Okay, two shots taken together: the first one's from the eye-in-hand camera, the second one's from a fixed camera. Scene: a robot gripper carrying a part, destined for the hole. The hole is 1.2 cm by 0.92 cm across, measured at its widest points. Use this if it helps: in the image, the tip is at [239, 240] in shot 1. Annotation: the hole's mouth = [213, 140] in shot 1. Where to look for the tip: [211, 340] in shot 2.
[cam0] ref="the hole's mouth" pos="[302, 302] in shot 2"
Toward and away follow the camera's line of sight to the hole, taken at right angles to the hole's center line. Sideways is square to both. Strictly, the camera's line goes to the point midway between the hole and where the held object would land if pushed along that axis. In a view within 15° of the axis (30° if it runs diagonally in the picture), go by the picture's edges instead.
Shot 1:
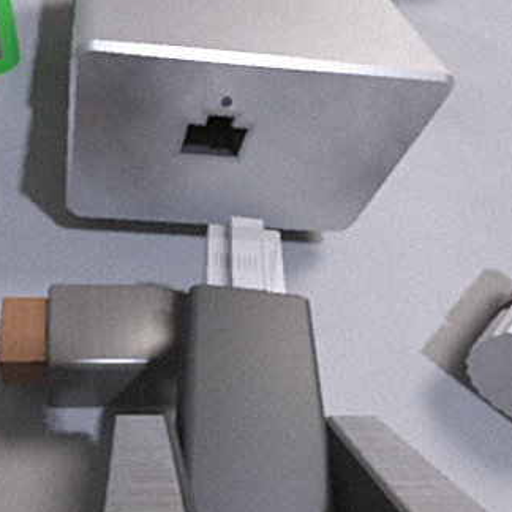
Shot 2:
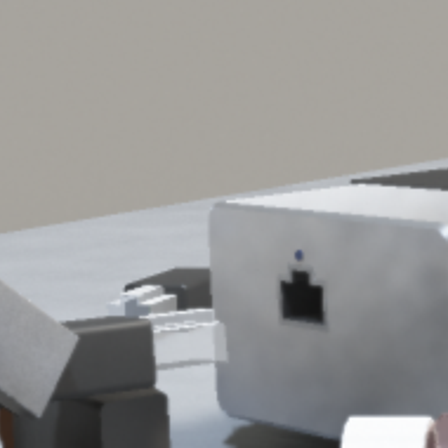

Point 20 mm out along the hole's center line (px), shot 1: [230, 213]
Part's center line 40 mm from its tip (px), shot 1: [245, 475]
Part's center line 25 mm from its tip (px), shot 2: [81, 357]
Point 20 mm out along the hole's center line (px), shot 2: [213, 316]
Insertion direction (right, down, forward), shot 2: [0.82, -0.03, 0.58]
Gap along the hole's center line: 23 mm
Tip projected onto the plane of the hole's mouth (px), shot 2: [311, 324]
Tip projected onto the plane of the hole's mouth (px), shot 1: [220, 157]
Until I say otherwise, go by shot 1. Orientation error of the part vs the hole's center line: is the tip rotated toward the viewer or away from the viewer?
Away
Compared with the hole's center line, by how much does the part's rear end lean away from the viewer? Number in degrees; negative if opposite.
-4
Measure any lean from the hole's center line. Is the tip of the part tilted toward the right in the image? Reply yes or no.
yes
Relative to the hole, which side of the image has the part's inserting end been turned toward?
Right
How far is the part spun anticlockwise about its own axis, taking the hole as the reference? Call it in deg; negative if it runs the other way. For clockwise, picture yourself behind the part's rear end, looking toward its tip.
5
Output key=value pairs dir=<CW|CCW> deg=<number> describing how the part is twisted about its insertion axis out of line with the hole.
dir=CCW deg=5
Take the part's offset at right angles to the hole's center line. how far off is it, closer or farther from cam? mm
farther, 4 mm
